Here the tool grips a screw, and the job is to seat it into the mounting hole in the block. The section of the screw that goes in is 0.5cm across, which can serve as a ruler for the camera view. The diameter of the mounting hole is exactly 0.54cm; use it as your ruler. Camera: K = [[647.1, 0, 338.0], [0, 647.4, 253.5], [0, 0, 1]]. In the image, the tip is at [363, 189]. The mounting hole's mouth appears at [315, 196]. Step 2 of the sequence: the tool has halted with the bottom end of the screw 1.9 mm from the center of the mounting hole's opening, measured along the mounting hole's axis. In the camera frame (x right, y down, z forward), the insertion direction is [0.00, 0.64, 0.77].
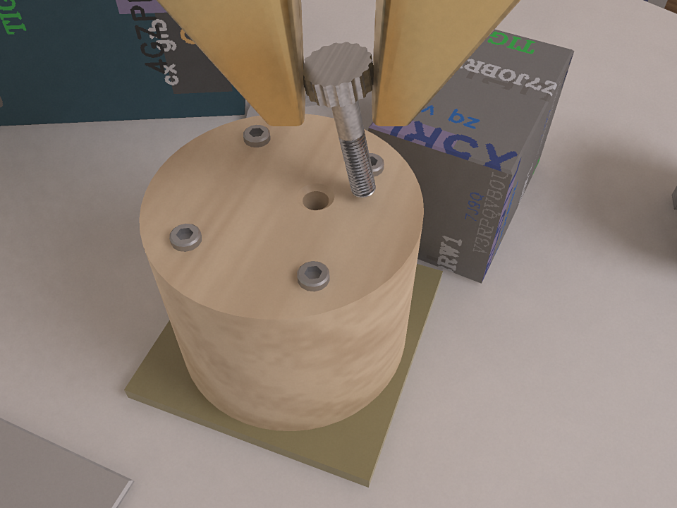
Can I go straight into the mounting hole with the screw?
No. Swing the screw's tail end 11 deg to the right, pivoting on its tip. Move the screw 9.6 mm to the left. Then guide it straight in.
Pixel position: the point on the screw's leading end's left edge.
[351, 191]
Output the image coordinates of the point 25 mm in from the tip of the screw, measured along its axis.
[341, 86]
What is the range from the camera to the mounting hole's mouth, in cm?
13.1 cm
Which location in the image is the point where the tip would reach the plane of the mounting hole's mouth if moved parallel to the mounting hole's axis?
[363, 196]
